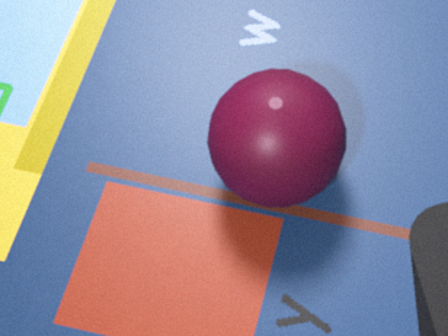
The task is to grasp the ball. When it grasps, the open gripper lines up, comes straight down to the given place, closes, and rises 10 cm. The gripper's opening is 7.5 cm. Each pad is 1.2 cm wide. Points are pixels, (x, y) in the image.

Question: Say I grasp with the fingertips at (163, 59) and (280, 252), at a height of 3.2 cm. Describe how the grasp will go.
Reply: It slips out as the fingers close.
